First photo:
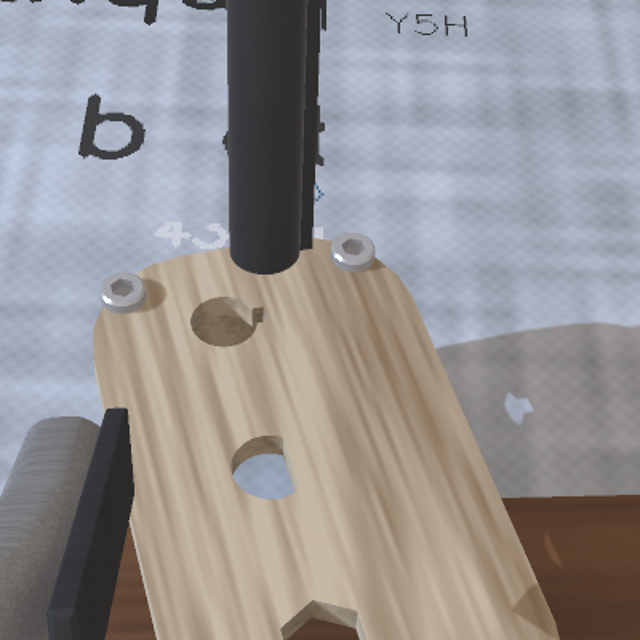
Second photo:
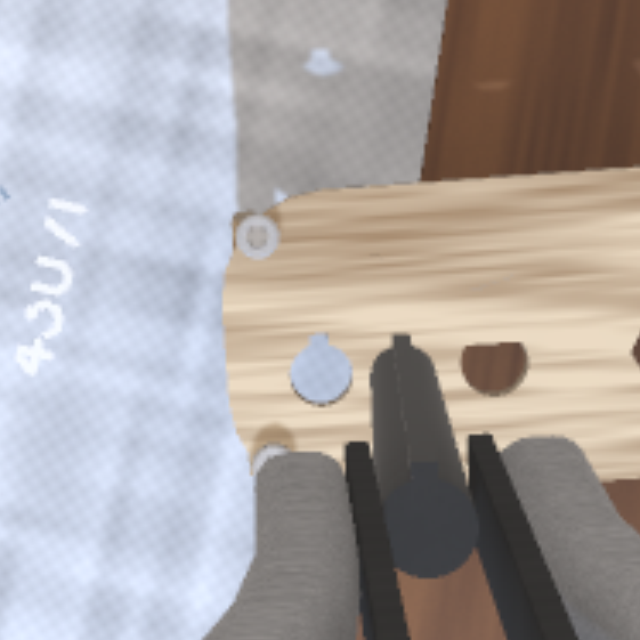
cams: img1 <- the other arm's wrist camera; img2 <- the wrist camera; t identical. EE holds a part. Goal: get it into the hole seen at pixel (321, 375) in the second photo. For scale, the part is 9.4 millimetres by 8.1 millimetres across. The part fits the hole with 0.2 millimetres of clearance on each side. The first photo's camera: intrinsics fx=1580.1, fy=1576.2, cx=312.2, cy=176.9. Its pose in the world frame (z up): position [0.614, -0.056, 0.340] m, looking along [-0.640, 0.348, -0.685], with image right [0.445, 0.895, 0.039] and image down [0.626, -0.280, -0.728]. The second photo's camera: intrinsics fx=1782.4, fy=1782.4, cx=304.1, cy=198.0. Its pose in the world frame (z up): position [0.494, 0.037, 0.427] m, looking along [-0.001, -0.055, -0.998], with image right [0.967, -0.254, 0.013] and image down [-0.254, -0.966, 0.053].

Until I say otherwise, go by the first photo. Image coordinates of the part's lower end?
x=264, y=250
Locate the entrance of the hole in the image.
x=223, y=321
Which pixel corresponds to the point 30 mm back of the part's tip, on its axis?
x=266, y=38
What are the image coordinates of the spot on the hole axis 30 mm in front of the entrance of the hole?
x=224, y=149
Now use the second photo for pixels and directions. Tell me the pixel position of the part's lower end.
x=403, y=377
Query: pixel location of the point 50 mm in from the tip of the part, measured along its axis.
x=416, y=459
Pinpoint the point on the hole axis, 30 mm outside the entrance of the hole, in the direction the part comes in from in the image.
x=327, y=413
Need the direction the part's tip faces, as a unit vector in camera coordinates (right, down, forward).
[0.03, -0.06, 1.00]
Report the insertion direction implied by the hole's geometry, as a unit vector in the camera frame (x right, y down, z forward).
[-0.01, -0.05, 1.00]
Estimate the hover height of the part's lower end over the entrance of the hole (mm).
22.4 mm
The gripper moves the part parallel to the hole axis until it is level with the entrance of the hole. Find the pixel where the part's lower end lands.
x=391, y=351
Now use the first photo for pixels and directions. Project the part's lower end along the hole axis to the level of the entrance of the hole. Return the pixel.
x=261, y=374
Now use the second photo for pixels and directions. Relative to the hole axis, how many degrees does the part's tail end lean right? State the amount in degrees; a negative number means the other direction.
-2
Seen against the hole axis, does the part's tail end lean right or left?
Left
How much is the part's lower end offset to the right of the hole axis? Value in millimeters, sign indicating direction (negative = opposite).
+9.5
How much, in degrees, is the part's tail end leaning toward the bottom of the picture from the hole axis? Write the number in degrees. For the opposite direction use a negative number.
0
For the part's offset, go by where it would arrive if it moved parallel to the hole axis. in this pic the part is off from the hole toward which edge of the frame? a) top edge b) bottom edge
a
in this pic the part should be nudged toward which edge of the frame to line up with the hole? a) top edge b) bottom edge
b
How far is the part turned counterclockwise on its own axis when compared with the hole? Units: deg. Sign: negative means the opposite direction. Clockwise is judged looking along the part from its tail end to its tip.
-1
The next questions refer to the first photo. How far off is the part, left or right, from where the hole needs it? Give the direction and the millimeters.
4.8 mm right
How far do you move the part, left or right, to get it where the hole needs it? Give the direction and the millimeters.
4.8 mm left
